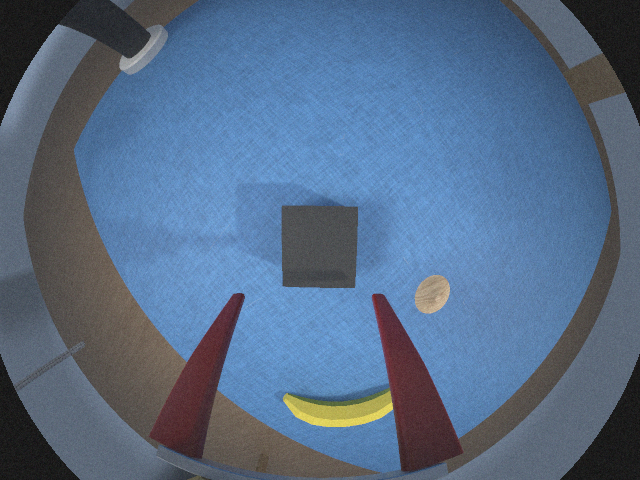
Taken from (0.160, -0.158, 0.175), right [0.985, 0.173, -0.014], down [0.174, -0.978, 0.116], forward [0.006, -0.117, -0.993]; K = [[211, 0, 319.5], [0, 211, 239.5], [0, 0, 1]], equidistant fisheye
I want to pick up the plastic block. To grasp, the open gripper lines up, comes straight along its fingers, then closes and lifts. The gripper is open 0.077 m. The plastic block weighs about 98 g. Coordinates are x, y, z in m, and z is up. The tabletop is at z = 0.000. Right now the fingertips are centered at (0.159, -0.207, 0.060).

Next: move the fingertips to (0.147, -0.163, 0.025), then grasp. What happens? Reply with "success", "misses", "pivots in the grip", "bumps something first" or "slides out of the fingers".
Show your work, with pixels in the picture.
Open fingertips: (252, 219) and (357, 218)
Their height above the table: 0.025 m
Way in: clear.
The fingers overlap it by 0.020 m from their tips.
Width at the pads: 0.049 m
Once gripped, the pads press on it about 5° from head-on.
Weight: about 98 g
Center of mass: (319, 243)
The pads can hold that.
Answer: success
